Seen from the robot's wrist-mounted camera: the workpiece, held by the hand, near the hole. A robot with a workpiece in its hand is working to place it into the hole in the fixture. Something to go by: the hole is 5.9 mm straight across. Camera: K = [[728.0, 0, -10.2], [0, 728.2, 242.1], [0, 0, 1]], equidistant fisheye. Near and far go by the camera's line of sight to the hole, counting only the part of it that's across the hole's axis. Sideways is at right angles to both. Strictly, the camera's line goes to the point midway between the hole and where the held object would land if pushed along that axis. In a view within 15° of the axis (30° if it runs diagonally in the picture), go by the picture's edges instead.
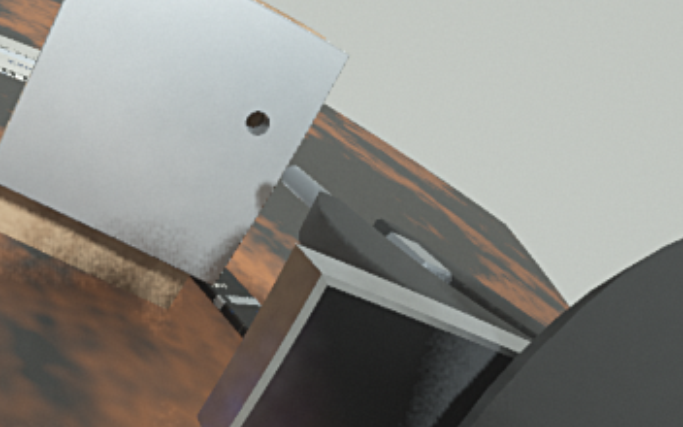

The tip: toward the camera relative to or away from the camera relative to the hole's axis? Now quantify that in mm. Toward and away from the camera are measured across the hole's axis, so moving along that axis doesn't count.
away, 8 mm
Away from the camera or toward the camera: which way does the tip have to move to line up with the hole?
toward
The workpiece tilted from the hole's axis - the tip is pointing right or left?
left
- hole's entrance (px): (257, 123)
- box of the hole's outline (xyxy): [245, 111, 269, 135]
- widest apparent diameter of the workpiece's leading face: 22 px
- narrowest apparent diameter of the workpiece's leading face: 19 px
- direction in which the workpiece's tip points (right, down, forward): [-0.02, -0.41, 0.91]
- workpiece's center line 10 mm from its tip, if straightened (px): (301, 193)
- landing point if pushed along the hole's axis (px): (275, 149)
